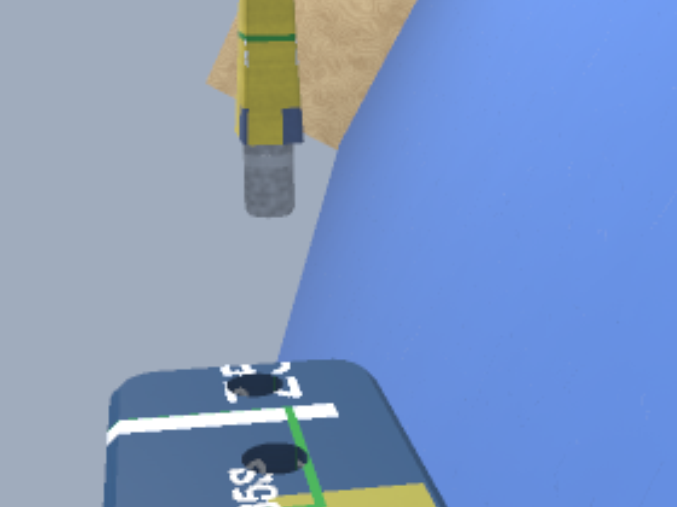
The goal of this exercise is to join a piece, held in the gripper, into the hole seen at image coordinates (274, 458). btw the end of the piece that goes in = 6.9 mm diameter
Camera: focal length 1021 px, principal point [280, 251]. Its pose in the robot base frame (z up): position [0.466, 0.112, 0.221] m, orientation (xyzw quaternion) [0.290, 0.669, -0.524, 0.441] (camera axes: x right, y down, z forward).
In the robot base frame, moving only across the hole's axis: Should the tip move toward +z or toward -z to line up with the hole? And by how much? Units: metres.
0.0023 m -z
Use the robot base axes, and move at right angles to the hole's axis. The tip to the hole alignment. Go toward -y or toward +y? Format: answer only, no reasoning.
+y
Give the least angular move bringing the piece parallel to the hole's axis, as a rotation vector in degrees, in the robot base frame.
[0, 0, 0]
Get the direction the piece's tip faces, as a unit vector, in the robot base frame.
[0.89, 0.00, -0.46]
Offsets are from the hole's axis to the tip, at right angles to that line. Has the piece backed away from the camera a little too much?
Yes
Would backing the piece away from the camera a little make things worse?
Yes
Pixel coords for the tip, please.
[269, 212]
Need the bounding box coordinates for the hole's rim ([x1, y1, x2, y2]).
[241, 442, 308, 474]
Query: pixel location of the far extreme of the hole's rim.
[274, 442]
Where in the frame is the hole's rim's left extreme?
[241, 459]
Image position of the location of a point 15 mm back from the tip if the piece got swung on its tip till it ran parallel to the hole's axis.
[267, 104]
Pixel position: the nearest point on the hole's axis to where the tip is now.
[270, 279]
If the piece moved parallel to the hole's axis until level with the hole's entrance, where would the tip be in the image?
[273, 359]
